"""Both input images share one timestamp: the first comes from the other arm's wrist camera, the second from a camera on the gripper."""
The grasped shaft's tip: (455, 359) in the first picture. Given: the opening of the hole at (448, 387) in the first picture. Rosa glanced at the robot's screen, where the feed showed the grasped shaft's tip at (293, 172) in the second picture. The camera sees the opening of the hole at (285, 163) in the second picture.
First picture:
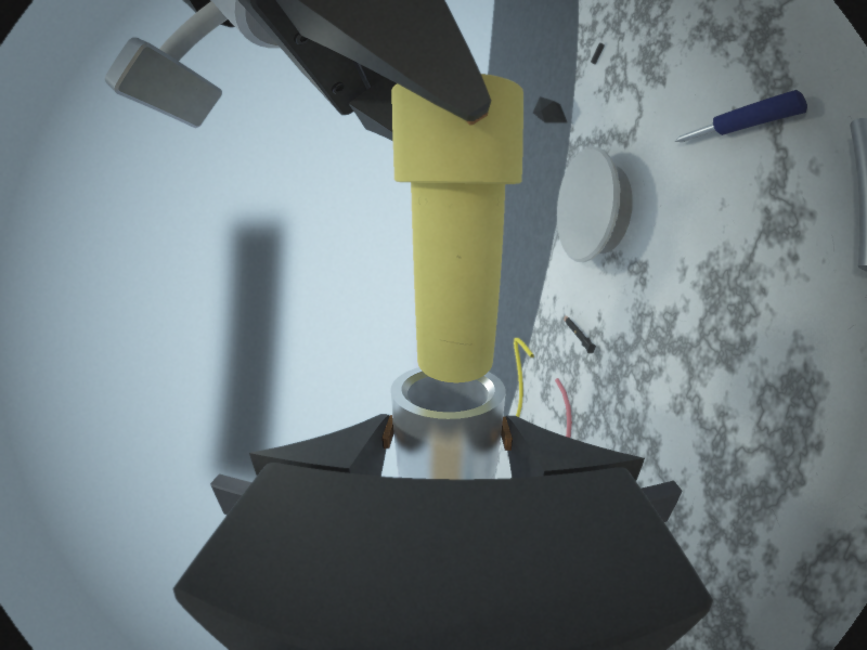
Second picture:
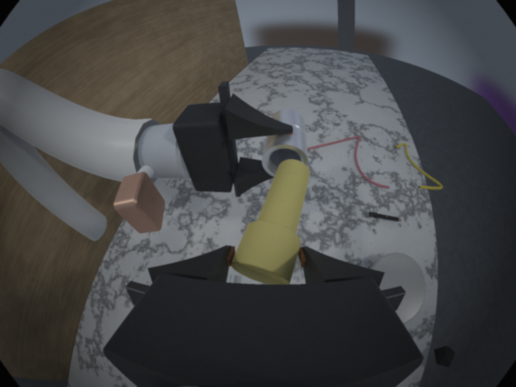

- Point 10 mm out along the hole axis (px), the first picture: (448, 360)
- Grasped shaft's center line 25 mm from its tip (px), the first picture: (456, 295)
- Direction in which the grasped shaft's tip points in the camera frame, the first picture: [0.01, 0.88, 0.47]
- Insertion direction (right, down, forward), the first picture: [0.01, 0.96, 0.29]
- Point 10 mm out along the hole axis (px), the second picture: (284, 171)
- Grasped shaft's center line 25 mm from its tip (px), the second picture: (287, 194)
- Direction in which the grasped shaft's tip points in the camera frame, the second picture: [0.33, -0.74, 0.59]
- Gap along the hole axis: 7 mm
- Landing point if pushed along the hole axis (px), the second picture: (293, 166)
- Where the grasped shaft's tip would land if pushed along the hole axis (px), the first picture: (454, 377)
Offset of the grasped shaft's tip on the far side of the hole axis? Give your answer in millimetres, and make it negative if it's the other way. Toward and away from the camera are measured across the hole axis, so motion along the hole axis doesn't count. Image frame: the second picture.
3
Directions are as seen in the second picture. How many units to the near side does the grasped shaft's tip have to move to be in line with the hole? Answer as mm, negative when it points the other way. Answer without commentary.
3
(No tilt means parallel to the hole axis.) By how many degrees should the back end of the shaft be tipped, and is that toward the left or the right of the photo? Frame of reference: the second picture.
11°, toward the right.
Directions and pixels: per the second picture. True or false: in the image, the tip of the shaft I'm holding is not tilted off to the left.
True
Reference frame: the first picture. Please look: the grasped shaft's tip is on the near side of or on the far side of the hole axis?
Far side
